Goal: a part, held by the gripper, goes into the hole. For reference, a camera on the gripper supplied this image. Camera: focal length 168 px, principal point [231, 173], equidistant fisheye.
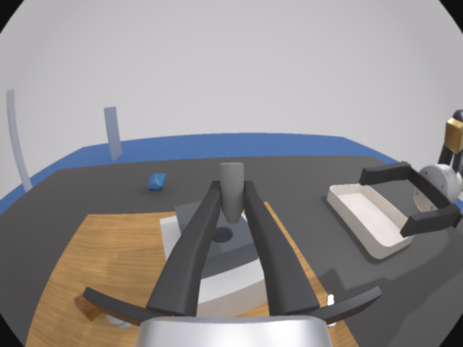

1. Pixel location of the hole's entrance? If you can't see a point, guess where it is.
[220, 233]
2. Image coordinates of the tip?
[232, 221]
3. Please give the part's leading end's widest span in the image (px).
11 px
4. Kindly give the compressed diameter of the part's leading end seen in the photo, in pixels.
4 px
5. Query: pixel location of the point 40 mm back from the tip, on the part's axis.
[231, 175]
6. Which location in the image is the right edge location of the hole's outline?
[232, 233]
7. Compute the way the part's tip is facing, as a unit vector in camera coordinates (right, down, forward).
[0.02, 0.99, 0.11]
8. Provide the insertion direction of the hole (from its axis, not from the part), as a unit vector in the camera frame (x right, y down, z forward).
[0.00, 0.91, 0.41]
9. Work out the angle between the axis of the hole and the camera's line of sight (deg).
45.4°
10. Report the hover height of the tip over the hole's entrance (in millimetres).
12.4 mm
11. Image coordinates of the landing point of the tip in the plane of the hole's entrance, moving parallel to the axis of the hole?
[232, 231]
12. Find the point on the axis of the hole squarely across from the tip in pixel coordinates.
[219, 223]
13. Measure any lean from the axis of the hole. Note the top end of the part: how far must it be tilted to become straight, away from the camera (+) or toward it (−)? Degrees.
-17.6°
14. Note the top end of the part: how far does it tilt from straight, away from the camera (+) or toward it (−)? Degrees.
17.6°
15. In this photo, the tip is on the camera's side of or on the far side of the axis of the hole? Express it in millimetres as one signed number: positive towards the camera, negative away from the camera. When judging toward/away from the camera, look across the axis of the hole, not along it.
-2.6
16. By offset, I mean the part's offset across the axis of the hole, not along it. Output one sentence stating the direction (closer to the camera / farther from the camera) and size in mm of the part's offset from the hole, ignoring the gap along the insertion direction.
The part is 2.6 mm farther from the camera.
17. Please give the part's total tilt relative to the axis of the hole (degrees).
17.7°
